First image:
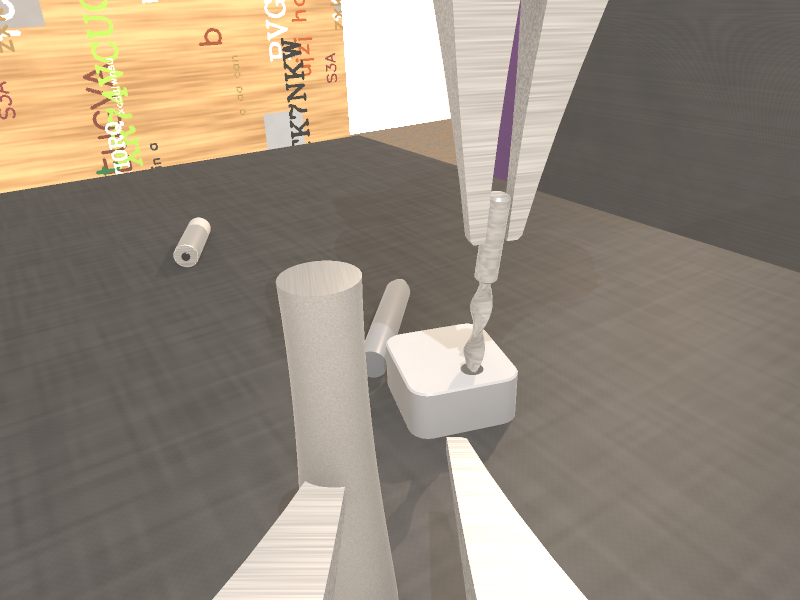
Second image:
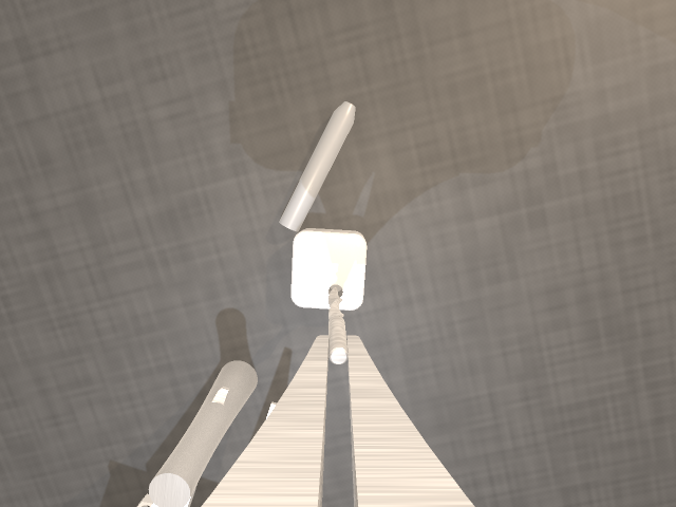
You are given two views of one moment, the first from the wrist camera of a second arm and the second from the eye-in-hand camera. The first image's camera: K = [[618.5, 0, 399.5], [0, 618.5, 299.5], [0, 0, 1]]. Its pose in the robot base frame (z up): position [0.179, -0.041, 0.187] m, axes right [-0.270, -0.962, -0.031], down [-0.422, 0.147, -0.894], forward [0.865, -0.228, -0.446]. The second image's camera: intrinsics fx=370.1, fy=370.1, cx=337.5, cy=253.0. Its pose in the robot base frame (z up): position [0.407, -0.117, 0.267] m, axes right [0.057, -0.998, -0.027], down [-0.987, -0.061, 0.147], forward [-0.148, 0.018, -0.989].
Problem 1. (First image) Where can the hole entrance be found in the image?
(471, 368)

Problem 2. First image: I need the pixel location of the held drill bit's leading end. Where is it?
(471, 365)

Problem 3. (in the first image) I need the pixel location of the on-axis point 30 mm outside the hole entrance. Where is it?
(473, 294)

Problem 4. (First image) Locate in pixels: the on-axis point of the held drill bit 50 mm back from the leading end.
(491, 242)

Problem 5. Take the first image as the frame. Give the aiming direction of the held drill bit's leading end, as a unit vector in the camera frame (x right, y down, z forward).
[-0.06, 0.84, 0.53]

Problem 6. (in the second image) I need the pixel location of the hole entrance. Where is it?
(335, 291)

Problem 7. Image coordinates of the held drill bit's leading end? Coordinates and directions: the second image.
(334, 293)

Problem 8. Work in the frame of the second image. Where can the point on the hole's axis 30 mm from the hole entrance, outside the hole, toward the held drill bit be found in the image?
(333, 307)

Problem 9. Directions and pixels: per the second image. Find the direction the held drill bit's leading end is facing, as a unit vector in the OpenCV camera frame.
[-0.03, -0.27, 0.96]

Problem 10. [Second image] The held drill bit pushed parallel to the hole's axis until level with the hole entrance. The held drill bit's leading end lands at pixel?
(335, 292)

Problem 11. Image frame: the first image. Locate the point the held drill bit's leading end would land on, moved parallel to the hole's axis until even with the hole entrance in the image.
(471, 369)

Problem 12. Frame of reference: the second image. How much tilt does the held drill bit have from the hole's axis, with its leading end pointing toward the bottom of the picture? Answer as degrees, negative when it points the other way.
-7

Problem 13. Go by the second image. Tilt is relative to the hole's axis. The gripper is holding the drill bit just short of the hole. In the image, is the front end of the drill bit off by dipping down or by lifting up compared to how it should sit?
up

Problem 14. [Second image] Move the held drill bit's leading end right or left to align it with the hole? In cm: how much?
0.0 cm

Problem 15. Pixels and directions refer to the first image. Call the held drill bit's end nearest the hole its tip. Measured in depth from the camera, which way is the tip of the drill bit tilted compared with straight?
Away from the camera

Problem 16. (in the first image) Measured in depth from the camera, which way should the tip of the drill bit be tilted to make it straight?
Toward the camera
